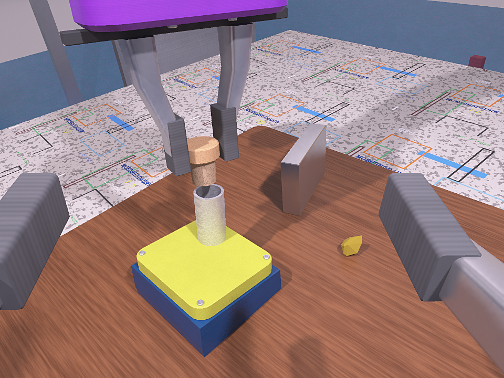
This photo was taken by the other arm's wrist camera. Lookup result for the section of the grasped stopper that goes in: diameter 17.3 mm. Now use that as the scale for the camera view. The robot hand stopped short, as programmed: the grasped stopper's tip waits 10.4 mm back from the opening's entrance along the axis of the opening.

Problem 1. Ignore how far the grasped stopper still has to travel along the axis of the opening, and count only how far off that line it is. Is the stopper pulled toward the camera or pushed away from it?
pulled
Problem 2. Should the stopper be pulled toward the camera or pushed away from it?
pushed
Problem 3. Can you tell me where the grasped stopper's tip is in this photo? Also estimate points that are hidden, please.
(204, 180)
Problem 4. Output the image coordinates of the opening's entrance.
(208, 191)
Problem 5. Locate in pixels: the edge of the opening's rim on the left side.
(195, 192)
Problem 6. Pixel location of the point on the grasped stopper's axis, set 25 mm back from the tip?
(200, 146)
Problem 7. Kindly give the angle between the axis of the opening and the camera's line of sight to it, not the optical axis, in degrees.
59 degrees
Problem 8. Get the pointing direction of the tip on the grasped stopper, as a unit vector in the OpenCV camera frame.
[0.05, 0.87, 0.49]
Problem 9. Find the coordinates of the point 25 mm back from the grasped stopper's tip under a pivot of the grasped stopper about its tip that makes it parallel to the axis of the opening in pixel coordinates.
(201, 147)
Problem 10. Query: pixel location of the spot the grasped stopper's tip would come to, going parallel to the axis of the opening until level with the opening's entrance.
(205, 193)
